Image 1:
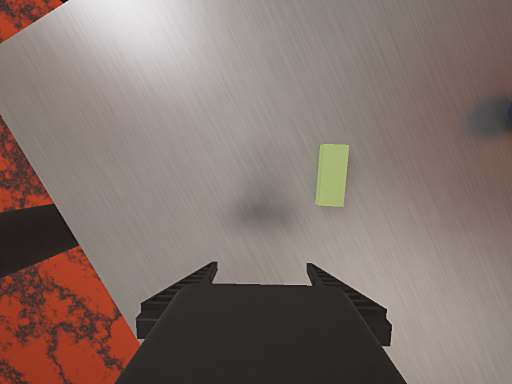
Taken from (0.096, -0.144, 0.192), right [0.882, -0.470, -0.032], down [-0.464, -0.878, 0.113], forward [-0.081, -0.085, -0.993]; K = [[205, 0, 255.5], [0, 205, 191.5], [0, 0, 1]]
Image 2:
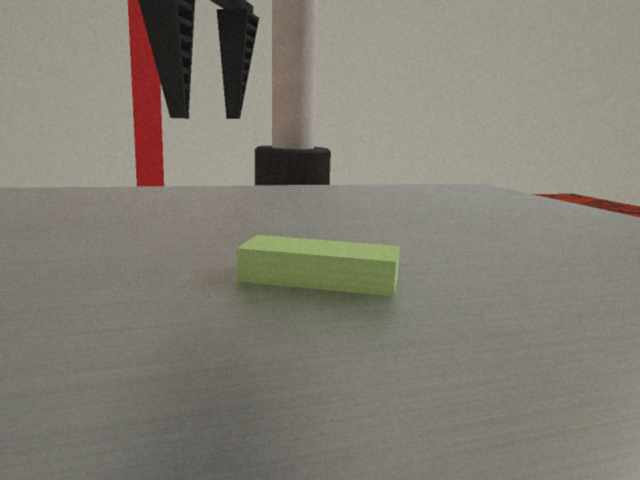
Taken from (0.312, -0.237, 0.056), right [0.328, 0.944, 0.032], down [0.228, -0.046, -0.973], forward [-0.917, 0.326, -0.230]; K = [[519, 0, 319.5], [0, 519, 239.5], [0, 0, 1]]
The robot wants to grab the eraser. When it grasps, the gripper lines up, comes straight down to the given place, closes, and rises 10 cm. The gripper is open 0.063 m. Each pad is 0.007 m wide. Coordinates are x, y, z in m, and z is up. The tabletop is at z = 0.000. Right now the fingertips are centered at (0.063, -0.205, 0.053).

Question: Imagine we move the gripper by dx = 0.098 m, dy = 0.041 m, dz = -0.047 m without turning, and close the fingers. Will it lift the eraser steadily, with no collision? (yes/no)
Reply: yes

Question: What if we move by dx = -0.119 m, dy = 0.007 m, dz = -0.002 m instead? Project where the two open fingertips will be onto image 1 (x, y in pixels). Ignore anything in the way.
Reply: (80, 324) and (161, 326)

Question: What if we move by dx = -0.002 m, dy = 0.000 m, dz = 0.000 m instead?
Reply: (215, 267) and (303, 268)
